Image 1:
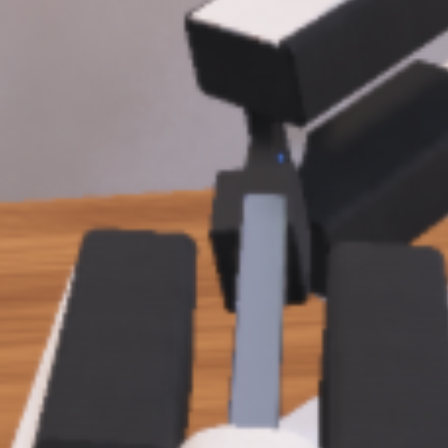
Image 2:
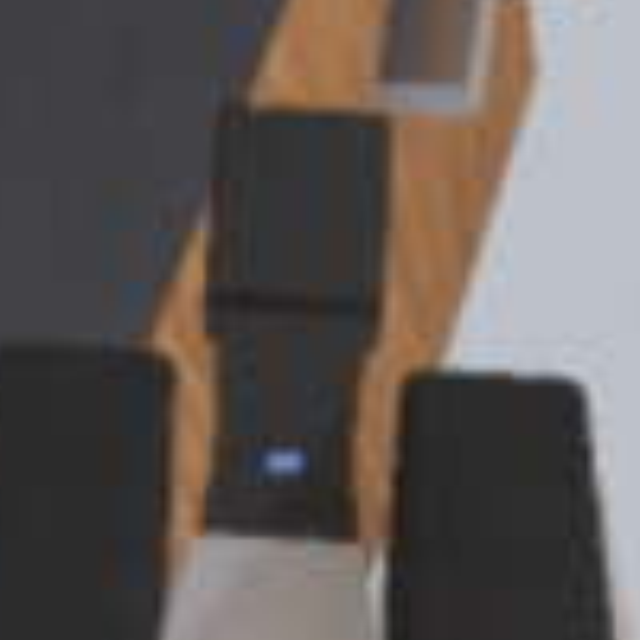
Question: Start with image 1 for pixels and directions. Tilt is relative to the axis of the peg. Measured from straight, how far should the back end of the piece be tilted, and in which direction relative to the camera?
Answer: 6°, away from the camera
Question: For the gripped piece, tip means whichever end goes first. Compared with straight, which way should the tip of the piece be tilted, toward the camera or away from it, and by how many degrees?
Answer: Toward the camera, 6°
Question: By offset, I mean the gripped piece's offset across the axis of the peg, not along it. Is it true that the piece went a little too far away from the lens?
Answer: Yes
